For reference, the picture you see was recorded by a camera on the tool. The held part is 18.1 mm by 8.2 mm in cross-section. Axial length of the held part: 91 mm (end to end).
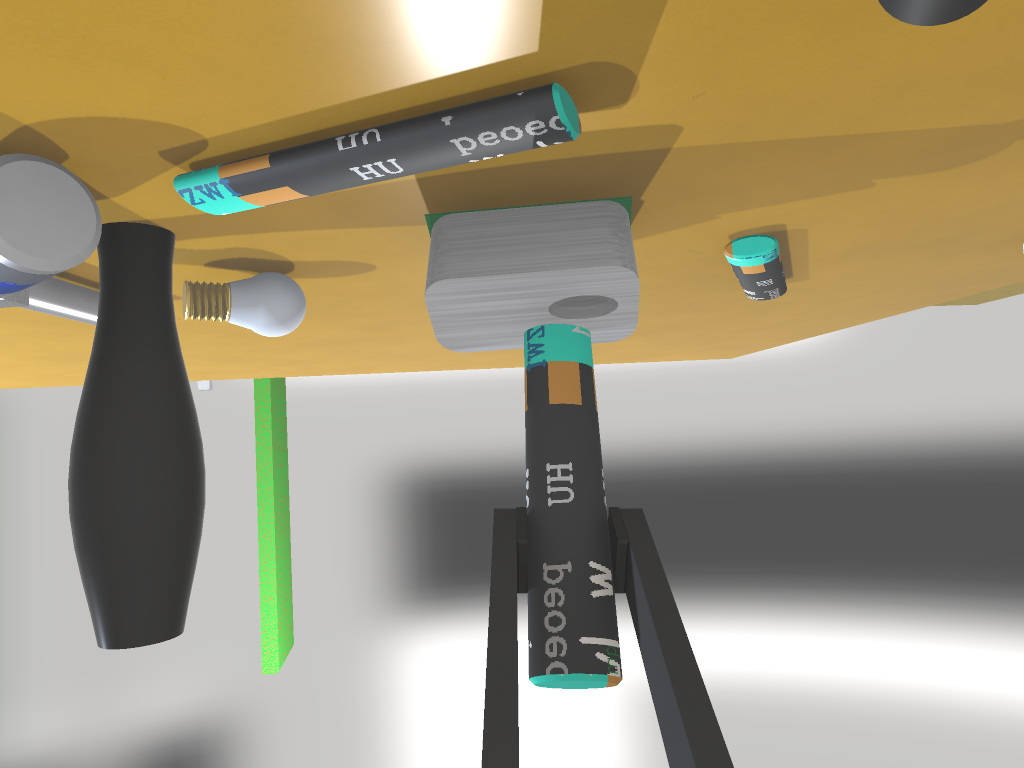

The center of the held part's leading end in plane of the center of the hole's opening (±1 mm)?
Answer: no

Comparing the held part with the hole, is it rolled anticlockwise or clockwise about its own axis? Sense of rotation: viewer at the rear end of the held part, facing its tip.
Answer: clockwise

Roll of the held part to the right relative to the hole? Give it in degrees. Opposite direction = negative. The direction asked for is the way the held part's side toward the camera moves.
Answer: 6

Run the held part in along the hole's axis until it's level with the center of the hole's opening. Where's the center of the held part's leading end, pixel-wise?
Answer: (556, 313)

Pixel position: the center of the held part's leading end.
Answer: (557, 331)

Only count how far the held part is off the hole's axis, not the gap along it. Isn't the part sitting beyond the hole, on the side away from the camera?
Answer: Yes

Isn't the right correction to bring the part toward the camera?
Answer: Yes

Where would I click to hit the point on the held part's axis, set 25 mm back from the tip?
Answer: (561, 406)

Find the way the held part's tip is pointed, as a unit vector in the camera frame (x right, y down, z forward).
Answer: [0.00, -0.79, 0.61]

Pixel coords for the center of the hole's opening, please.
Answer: (583, 307)

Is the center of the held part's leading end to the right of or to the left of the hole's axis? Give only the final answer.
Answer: left

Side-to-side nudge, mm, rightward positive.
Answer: 8 mm

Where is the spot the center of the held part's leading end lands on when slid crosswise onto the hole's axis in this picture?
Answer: (584, 325)

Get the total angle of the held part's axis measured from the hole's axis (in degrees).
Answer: 0°
